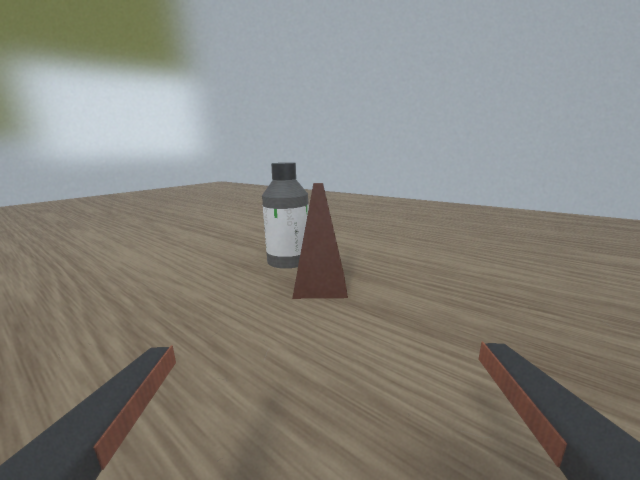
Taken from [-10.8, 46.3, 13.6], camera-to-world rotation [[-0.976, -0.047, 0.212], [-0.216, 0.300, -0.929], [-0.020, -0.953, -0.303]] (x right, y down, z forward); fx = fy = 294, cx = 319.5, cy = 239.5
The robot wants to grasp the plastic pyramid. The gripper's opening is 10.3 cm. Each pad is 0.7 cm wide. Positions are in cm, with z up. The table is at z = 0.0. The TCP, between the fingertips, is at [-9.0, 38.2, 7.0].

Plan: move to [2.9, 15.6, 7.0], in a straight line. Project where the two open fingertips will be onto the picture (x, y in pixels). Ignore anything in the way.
[217, 209] and [307, 208]

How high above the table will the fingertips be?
7.0 cm

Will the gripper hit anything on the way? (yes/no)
yes
